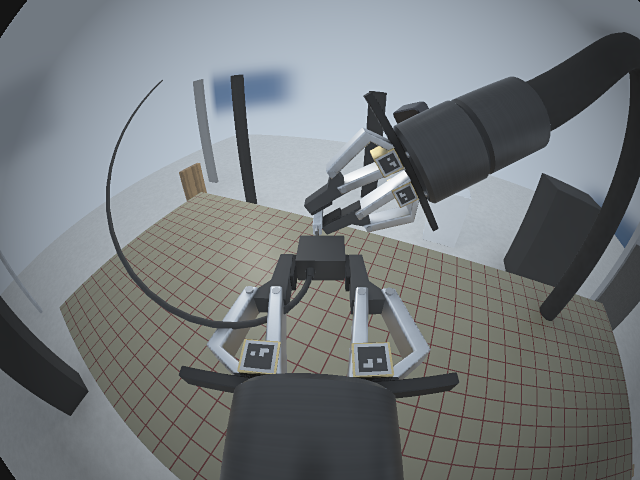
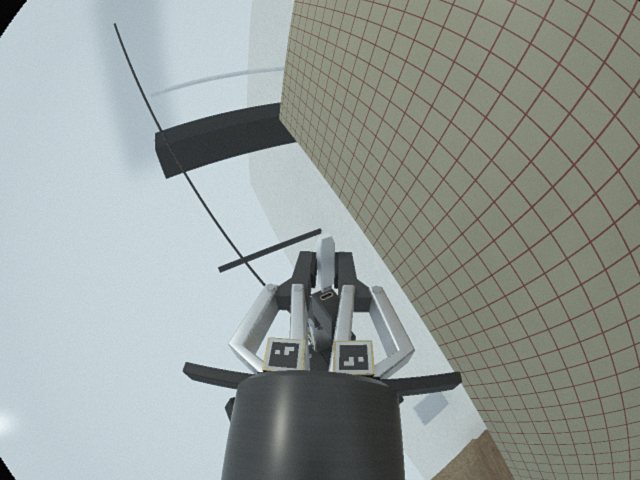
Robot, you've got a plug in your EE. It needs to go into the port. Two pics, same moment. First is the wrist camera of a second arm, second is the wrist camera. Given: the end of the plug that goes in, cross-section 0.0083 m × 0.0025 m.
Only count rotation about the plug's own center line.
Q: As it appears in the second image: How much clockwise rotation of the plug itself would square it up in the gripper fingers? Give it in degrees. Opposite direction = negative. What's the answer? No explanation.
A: 31.0
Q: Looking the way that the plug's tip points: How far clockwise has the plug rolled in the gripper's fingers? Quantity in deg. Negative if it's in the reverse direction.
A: -31.0
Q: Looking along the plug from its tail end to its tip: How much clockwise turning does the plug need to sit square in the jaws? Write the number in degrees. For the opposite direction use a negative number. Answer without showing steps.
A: 31.0
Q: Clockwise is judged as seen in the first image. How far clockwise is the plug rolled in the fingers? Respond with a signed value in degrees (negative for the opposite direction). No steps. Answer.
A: 31.0
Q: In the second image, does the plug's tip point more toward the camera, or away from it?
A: away
